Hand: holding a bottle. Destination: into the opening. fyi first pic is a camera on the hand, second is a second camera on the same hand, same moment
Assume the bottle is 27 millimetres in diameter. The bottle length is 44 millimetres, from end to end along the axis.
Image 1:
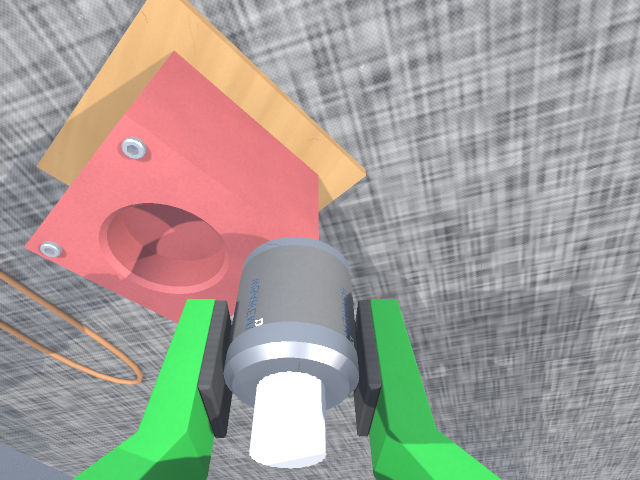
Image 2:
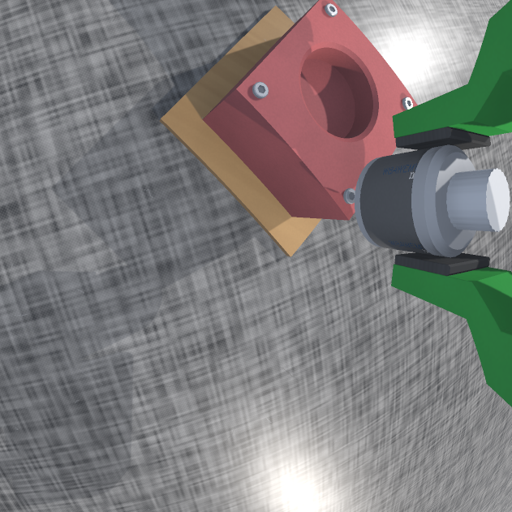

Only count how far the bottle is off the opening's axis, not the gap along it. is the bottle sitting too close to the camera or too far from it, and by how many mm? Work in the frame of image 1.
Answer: too close to the camera, 15.0 mm
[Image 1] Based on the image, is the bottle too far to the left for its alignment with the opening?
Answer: No
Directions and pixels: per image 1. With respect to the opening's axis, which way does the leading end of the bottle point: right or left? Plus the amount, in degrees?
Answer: 0°
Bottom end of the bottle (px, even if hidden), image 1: (296, 270)
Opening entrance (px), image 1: (165, 253)
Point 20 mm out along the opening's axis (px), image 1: (143, 310)
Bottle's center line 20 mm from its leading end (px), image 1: (293, 338)
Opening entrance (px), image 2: (341, 90)
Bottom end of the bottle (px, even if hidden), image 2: (381, 202)
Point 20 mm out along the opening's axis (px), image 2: (378, 72)
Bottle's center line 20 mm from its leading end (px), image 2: (428, 201)
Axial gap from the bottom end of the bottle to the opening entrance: 10.8 mm
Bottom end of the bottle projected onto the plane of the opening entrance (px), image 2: (360, 202)
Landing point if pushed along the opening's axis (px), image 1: (298, 241)
